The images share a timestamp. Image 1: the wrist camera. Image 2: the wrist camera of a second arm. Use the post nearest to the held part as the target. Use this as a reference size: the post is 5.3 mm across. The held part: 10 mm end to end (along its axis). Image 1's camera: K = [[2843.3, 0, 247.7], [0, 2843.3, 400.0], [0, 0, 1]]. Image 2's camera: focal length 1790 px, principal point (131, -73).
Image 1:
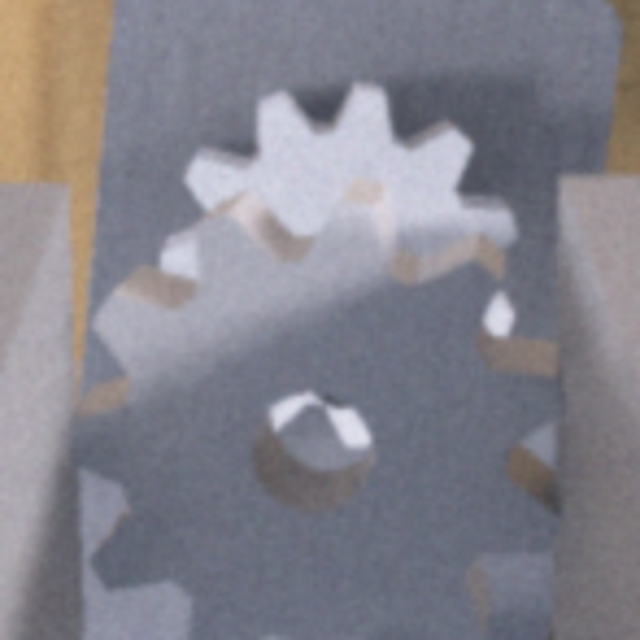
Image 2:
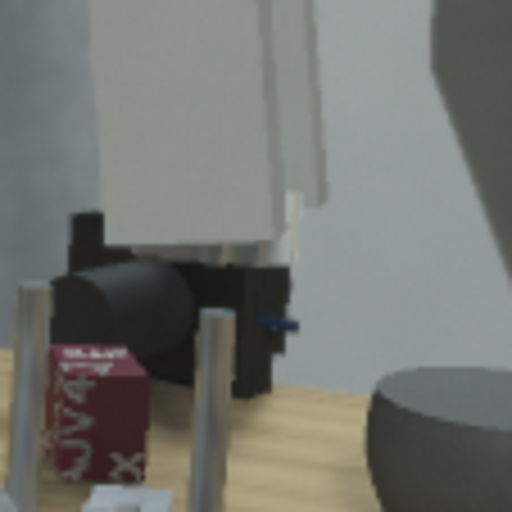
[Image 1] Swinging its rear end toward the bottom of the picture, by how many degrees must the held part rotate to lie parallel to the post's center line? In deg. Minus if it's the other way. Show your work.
Leading end at (328, 414)
10 mm back along its center line: (311, 453)
If it were straight, that would be at (330, 449)
The difference has a component of 4.3 px toward the bottom of the picture
At about 20.44 px/mm, that's 4.3 / 20.44 = 0.2 mm
Its rear end leans asin(0.2 / 10) = 1° that way, so its leading end points toward the top of the picture
So: -1
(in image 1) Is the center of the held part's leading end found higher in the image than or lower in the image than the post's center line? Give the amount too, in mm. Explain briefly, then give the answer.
Leading end at (328, 414), post at (347, 362)
Gap along the axis ≈ 7.7 mm
Pushed straight on, it lands at (327, 390)
Its miss has a component of 28.3 px toward the bottom of the picture
Scale that way ≈ 18.23 px/mm
Offset = 28.3 / 18.23 = 1.6 mm
So: lower, 1.6 mm
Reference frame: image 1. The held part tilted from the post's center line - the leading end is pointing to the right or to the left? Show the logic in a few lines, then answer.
Leading end at (328, 414)
10 mm back along its center line: (311, 453)
If it were straight, that would be at (330, 449)
The difference has a component of 18.1 px to the left
At about 20.79 px/mm, that's 18.1 / 20.79 = 0.9 mm
Its rear end leans asin(0.9 / 10) = 5° that way, so its leading end points to the right
So: right
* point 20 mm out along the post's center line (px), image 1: (353, 426)
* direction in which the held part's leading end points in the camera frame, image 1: [0.11, -0.18, 0.98]
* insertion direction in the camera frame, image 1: [0.02, -0.16, 0.99]
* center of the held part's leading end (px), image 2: (212, 256)
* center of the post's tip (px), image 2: (218, 312)
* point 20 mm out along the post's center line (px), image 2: (226, 173)
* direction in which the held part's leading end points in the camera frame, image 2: [-0.07, 0.99, -0.09]
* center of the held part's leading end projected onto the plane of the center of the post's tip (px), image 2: (209, 309)
